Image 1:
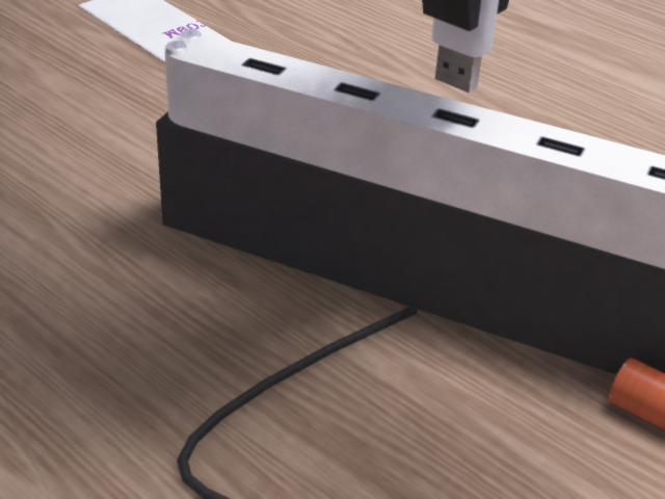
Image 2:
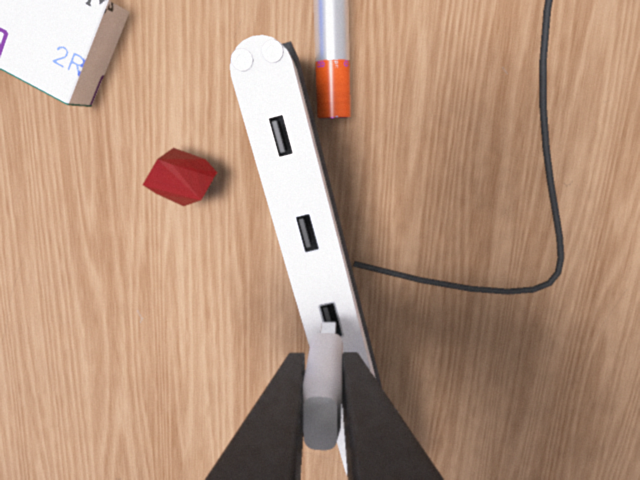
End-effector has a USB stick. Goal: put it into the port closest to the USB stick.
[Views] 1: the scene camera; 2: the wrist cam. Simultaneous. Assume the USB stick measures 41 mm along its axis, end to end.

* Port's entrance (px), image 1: [455, 118]
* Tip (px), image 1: [455, 83]
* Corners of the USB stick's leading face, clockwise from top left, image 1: [434, 79], [443, 74], [477, 88], [468, 93]
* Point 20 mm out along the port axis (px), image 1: [463, 56]
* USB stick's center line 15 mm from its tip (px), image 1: [462, 35]
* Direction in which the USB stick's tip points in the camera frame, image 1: [-0.06, 0.82, 0.57]
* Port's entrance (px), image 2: [331, 320]
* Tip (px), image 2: [328, 339]
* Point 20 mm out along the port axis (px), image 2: [331, 349]
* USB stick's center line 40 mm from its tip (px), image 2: [320, 419]
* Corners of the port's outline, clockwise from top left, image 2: [319, 305], [333, 302], [342, 335], [328, 338]
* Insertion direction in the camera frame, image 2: [0.02, -0.24, 0.97]
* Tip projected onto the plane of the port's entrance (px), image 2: [329, 325]
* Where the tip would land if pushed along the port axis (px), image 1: [452, 115]

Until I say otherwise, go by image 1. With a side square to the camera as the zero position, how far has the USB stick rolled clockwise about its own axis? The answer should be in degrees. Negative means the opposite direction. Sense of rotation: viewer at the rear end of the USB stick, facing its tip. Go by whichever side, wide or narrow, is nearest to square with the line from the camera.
31

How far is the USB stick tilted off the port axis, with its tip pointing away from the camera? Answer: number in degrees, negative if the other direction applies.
-3

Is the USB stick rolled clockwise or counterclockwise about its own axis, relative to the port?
Clockwise

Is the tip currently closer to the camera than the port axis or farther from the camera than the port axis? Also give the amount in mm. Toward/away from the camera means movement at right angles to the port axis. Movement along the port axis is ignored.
Farther, 1.5 mm
